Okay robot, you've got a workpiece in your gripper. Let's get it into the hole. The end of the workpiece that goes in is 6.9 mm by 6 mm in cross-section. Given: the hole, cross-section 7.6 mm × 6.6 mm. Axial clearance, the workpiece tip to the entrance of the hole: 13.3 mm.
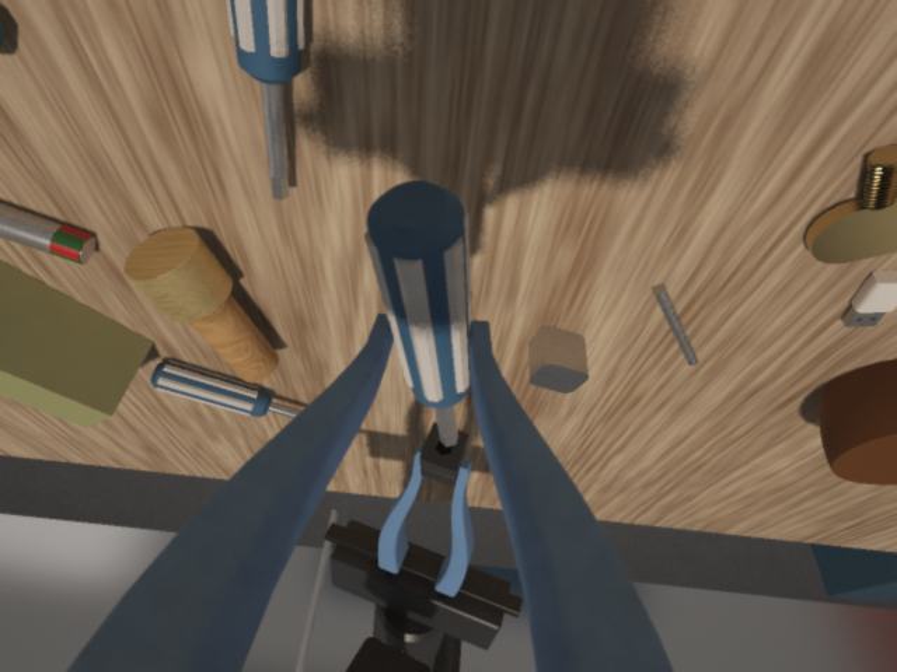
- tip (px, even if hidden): [449, 439]
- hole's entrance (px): [444, 446]
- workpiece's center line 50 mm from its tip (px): [440, 379]
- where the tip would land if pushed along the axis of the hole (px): [448, 450]
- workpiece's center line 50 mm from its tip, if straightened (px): [454, 379]
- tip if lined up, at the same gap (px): [445, 434]
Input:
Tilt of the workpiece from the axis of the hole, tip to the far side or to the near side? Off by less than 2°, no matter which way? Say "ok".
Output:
ok
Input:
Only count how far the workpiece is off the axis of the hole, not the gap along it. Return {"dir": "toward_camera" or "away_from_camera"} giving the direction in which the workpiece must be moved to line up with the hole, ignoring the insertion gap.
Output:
{"dir": "away_from_camera"}
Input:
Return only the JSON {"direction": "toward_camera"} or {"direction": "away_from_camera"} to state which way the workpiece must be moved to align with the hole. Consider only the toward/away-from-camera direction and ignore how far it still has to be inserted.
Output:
{"direction": "away_from_camera"}
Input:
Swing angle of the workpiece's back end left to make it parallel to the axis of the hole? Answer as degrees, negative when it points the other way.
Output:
-5
